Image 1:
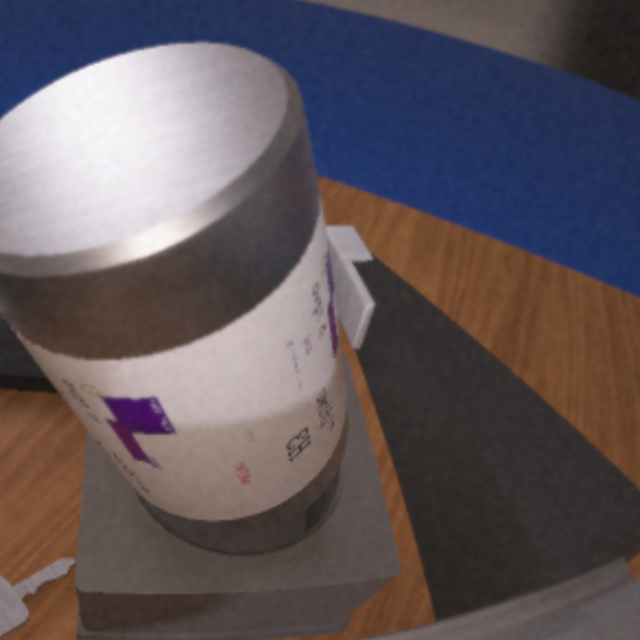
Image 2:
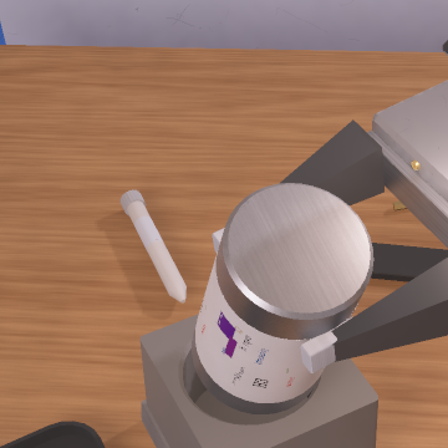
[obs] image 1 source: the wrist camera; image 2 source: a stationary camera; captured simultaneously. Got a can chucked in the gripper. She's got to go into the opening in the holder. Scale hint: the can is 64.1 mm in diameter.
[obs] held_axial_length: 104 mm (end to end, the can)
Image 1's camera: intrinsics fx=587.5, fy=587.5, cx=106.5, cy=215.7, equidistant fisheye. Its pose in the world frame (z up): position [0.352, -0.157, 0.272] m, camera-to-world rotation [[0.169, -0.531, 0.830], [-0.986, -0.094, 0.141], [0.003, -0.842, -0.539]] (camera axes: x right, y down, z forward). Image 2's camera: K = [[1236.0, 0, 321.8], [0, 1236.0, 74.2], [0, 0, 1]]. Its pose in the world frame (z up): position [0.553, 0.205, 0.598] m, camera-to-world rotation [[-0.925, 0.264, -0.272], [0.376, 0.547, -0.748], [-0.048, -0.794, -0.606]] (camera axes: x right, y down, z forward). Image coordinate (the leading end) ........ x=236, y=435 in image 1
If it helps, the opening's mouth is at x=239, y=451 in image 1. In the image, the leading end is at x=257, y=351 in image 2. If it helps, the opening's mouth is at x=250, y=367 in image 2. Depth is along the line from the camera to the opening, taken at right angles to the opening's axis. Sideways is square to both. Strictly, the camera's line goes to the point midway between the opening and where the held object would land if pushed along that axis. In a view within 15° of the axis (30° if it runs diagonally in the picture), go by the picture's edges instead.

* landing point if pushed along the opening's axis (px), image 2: x=257, y=370

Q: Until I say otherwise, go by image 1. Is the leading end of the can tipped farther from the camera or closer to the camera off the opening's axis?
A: farther
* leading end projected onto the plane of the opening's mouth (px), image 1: x=229, y=458
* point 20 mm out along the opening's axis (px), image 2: x=249, y=338

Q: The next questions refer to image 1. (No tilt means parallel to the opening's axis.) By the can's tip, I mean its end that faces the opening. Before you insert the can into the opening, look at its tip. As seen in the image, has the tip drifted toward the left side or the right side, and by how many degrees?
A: The right side, 19 degrees

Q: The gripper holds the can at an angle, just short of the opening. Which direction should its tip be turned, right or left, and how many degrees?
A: Left, 19 degrees

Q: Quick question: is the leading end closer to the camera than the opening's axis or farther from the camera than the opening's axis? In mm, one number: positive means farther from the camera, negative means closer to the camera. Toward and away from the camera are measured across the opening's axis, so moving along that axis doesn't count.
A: -3
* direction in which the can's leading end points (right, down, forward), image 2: [-0.21, 0.59, 0.78]
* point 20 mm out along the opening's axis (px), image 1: x=251, y=415
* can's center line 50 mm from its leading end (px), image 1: x=193, y=330
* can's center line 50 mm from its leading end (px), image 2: x=276, y=305

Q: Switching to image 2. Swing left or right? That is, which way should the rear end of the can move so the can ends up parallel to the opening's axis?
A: left

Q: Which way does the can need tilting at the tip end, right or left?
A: Right
